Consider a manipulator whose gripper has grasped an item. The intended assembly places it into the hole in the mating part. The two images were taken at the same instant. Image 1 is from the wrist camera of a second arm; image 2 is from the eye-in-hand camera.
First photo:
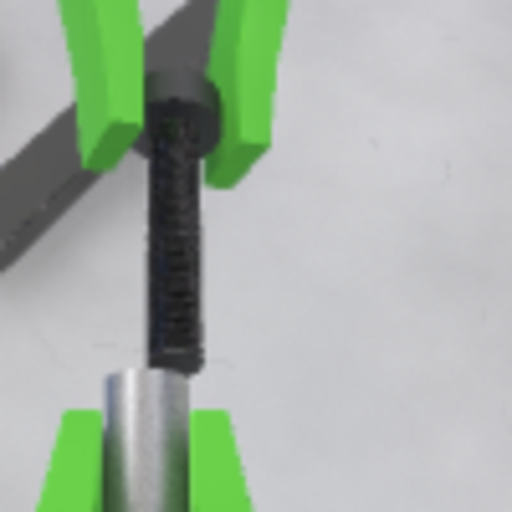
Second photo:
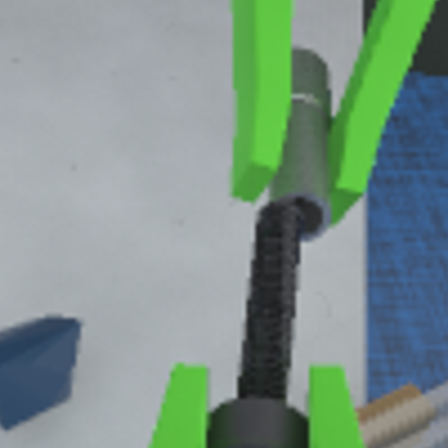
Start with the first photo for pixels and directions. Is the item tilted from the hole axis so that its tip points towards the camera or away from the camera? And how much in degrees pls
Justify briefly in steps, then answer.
Tip at (175, 366)
30 mm back along its center line: (173, 192)
If it were straight, that would be at (174, 167)
The difference has a component of 20.7 px away from the camera
At about 3.19 px/mm, that's 20.7 / 3.19 = 6.5 mm
Its tail end leans asin(6.5 / 30) = 13° that way, so its tip points towards the camera
Answer: 13° towards

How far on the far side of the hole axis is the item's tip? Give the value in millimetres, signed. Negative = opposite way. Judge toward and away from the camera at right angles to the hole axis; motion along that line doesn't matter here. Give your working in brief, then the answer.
The first photo: tip at (175, 366), hole at (146, 382)
The second photo: tip at (280, 215), hole at (299, 217)
Let g be the gap along the axis, d the offset away from the first photo's camera, and s the offset to the right in the first photo
s ≈ 3.8 mm
In the first photo it looks 2.1 mm out along the axis: 0.95 g - 0.31 d = 2.1
In the second photo it looks -0.5 mm out along the axis: 0.59 g + 0.75 d - 0.28 s = -0.5
Solving: g = 2.0 mm, d = -0.8 mm
Answer: -0.8
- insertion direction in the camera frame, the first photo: [0.00, 0.92, -0.40]
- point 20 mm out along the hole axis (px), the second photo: (301, 291)
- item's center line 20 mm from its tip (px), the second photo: (271, 307)
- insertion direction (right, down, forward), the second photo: [0.01, -0.60, 0.80]
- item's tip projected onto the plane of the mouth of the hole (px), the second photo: (280, 208)
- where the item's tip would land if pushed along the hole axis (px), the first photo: (175, 380)

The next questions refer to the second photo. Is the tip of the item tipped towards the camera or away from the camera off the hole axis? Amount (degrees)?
12° towards

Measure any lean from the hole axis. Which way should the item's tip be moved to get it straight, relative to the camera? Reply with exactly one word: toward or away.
away

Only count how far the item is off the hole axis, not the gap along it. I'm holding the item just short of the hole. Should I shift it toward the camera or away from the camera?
I should shift it away from the camera.

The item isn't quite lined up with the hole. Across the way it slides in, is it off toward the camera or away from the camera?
toward
